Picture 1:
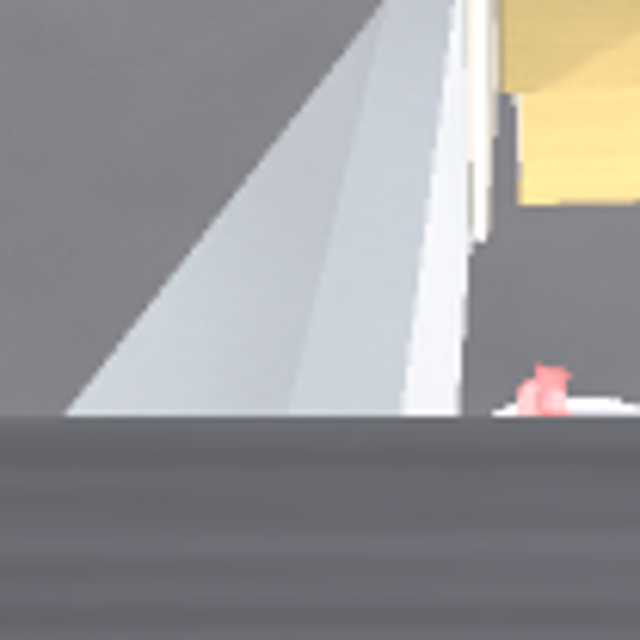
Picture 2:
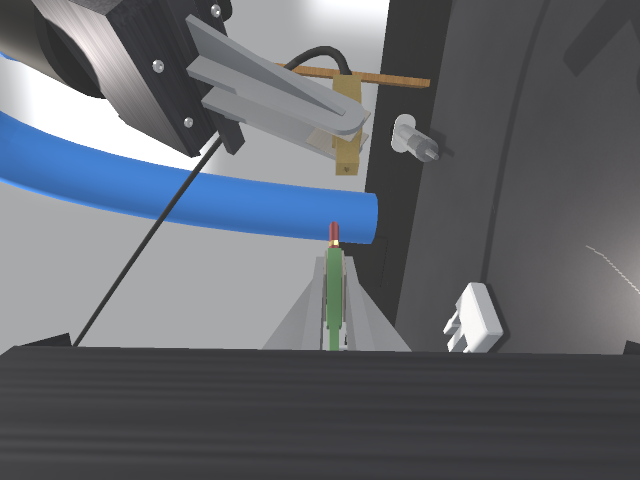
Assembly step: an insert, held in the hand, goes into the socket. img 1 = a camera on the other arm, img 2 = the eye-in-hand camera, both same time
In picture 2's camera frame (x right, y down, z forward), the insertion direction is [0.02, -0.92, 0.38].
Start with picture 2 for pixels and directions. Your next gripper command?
Move the insert 5.3 mm right and 2.1 mm toward the camera. Then guide it straight in.
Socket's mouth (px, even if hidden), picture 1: (588, 140)
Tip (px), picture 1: (547, 380)
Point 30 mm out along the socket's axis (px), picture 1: (573, 360)
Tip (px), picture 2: (334, 222)
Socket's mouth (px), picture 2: (347, 169)
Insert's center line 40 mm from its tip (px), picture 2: (333, 325)
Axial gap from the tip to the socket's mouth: 22.8 mm
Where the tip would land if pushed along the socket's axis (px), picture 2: (334, 172)
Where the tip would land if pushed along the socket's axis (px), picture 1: (555, 211)

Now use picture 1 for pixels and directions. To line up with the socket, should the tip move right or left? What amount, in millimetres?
Right, 1.8 mm
